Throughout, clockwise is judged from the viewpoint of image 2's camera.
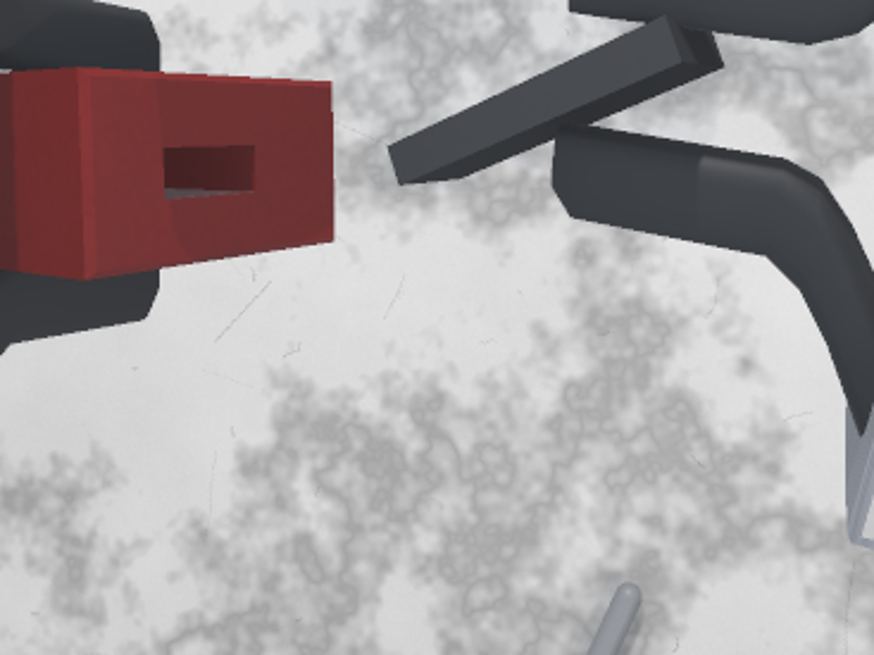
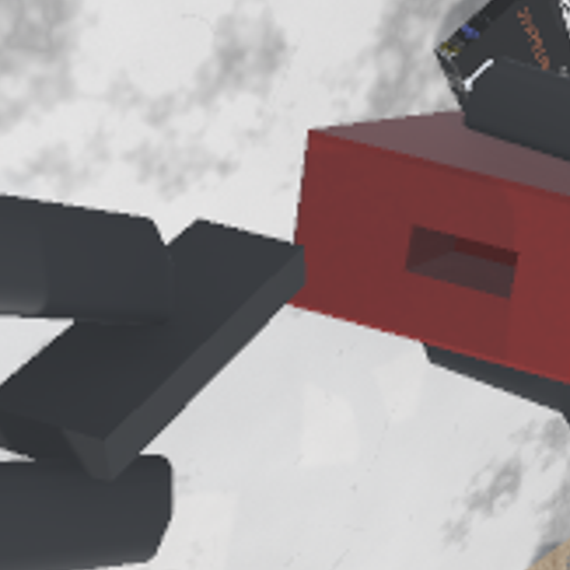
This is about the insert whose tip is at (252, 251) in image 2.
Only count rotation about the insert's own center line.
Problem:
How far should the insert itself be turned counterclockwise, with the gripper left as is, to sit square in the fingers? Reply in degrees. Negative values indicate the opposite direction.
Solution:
17
